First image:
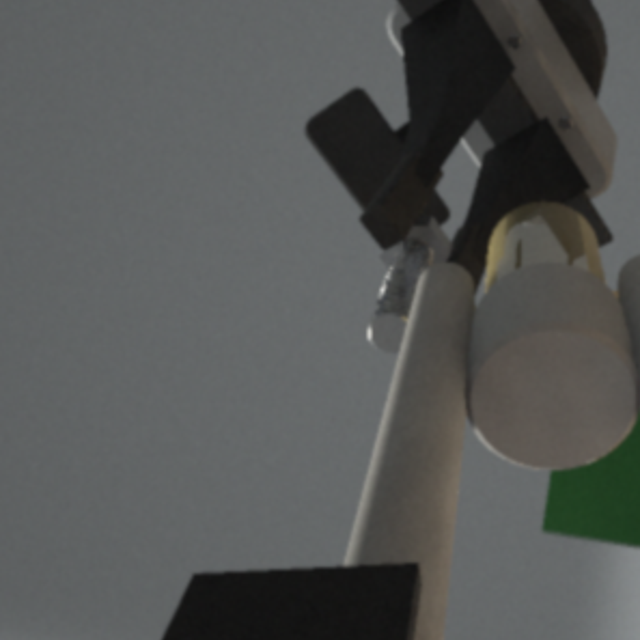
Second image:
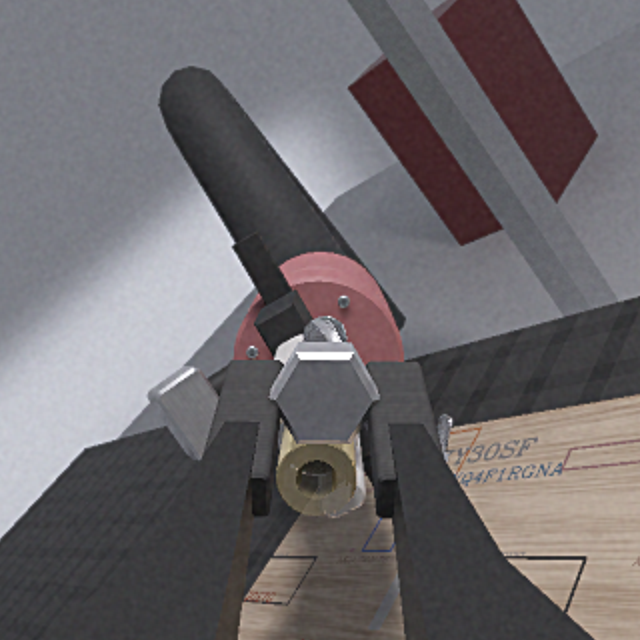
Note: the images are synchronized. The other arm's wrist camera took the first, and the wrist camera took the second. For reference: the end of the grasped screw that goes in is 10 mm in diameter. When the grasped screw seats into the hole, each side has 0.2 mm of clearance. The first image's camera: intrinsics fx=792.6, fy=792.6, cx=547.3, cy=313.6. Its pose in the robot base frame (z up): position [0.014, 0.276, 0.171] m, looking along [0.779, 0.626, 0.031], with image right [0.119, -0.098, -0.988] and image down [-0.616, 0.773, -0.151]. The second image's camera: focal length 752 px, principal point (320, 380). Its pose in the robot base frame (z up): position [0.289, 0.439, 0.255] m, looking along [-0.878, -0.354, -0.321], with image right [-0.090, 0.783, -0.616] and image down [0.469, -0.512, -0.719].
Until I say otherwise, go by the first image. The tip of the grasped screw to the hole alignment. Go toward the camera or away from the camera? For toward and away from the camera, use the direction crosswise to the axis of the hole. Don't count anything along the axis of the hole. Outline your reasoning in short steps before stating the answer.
The first image: tip at (391, 334), hole at (543, 253)
The second image: tip at (324, 337), hole at (316, 479)
Let g be the gap along the axis, d the offset away from the first image's camera, and s the offset to the right in the first image
s ≈ -27.1 mm
In the first image it looks -14.6 mm out along the axis: 0.39 g - 0.89 d - 0.21 s = -14.6
In the second image it looks 0.8 mm across the axis (right is positive): 0.73 d + 0.69 s = 0.8
Solving: g = 8.9 mm, d = 26.7 mm
=> Toward
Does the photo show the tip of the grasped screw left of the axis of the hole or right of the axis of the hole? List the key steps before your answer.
Tip at (391, 334), hole at (543, 253)
Gap along the axis ≈ 8.8 mm
Pushed straight in, it lands at (384, 355)
Its miss has a component of 142.4 px left
Scale that way ≈ 5.25 px/mm
Offset = 142.4 / 5.25 = 27.1 mm
=> Left
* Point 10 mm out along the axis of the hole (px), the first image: (542, 233)
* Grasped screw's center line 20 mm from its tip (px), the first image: (403, 291)
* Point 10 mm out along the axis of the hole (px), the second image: (316, 496)
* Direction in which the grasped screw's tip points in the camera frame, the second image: [0.01, -0.26, 0.97]
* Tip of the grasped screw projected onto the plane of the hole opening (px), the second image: (325, 329)
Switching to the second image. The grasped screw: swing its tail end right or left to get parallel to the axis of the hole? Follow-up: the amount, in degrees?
0°
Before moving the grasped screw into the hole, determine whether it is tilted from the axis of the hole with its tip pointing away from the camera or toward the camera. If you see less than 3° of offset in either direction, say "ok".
ok
